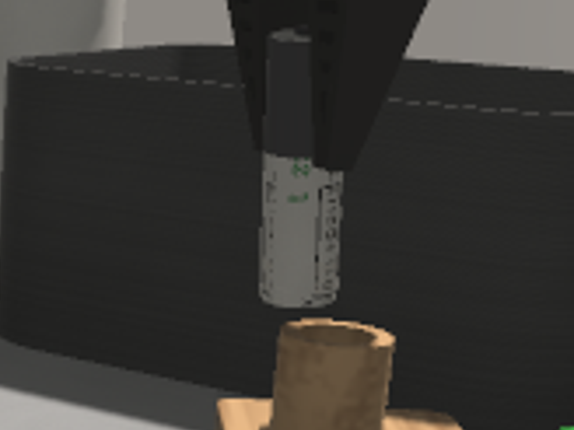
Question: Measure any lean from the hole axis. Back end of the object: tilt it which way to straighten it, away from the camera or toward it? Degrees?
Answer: Away from the camera, 6°
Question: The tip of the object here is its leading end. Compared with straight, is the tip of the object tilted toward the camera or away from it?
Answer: The tip is tilted 6° away from the camera.
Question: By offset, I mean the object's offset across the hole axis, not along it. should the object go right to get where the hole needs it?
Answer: yes
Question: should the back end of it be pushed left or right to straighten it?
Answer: right
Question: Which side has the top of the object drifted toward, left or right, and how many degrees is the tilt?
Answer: Left, 4°
